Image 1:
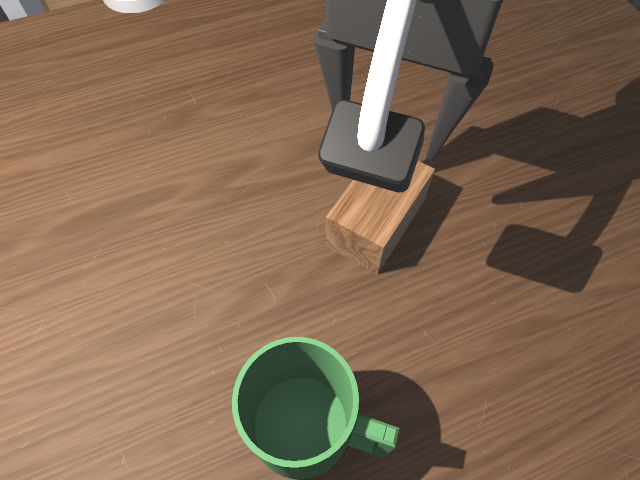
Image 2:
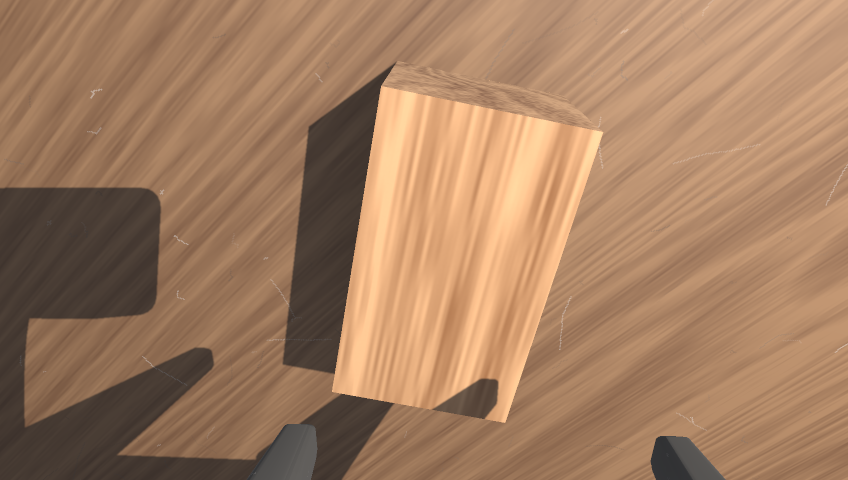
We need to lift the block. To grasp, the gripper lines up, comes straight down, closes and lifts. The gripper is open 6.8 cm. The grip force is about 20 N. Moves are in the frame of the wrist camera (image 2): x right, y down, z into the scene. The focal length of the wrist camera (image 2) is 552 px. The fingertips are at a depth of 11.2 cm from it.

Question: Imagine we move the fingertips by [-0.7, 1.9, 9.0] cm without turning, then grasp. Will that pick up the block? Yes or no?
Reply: No

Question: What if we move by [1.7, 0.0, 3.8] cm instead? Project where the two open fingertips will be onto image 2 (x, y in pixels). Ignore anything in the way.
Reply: [404, 388] and [656, 396]

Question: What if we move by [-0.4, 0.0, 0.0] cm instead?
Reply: [296, 439] and [633, 450]

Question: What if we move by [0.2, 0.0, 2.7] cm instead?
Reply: [344, 400] and [614, 408]

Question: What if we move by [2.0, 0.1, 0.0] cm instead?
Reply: [416, 441] and [754, 453]

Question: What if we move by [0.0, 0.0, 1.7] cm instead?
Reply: [330, 413] and [622, 422]

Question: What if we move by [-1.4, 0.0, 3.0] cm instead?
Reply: [286, 397] and [550, 406]

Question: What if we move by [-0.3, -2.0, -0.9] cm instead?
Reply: [292, 351] and [659, 361]
